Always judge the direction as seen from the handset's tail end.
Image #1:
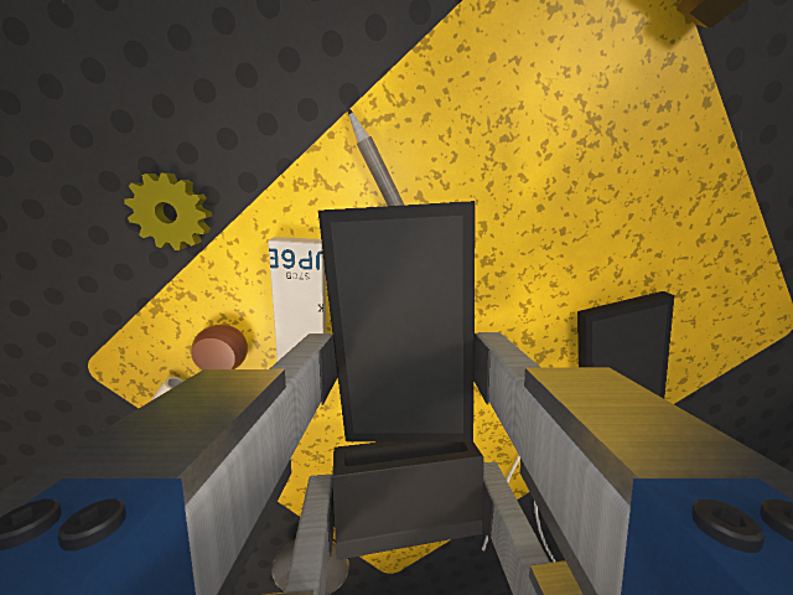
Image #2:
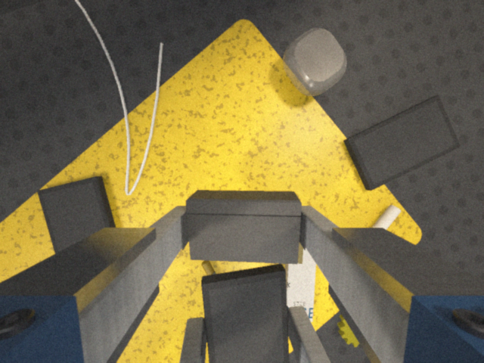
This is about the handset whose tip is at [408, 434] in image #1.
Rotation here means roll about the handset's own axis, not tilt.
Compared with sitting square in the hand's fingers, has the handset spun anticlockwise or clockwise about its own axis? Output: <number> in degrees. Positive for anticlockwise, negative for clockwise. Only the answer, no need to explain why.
-3.2

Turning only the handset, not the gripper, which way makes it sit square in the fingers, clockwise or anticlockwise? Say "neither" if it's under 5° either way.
neither
